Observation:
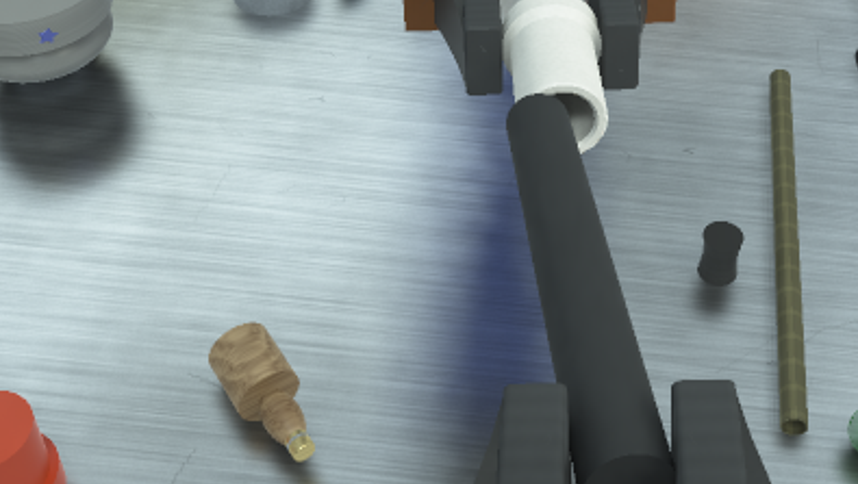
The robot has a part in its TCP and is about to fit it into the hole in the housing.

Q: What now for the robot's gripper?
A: Swing the part's rear end 3° left and 7° to the far side, pivoting on its tip. Shift the part 4.0 mm right and 1.2 mm to the far side. Then slide it straight in.
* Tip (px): [537, 122]
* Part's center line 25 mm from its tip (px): [557, 201]
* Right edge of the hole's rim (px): [594, 117]
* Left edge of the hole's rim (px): [530, 126]
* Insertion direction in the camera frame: [-0.11, -0.49, 0.86]
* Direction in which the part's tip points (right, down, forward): [-0.16, -0.38, 0.91]

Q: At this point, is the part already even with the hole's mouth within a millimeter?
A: Yes
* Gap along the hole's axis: 0.8 mm
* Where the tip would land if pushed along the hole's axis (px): [537, 119]
